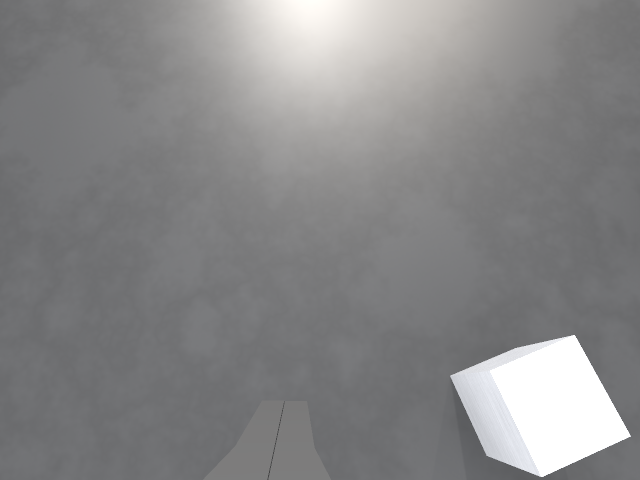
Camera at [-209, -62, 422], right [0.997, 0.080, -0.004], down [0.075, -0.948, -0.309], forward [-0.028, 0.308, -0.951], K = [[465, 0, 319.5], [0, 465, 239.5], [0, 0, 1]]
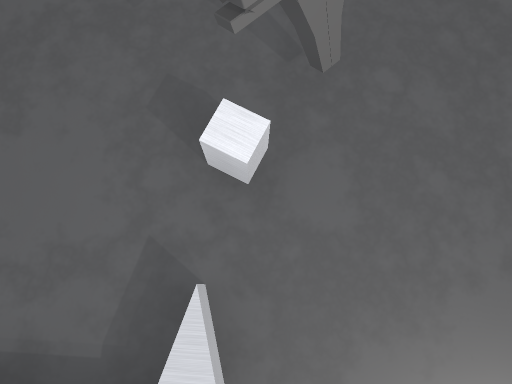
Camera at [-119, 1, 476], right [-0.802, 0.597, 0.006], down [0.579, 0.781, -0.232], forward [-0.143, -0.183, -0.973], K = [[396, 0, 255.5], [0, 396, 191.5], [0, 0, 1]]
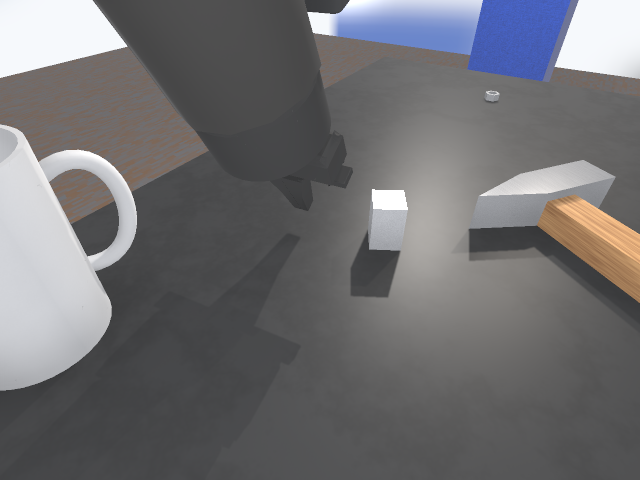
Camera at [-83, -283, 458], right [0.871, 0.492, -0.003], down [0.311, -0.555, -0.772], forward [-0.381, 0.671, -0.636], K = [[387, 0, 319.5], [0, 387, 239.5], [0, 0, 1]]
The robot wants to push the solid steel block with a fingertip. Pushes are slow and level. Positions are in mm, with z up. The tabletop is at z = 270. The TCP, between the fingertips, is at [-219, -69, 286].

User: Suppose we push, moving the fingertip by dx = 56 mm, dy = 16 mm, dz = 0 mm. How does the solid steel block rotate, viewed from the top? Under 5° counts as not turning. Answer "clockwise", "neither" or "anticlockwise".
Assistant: clockwise

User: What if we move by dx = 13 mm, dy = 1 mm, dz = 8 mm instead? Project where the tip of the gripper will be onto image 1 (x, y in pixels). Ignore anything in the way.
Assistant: [333, 420]
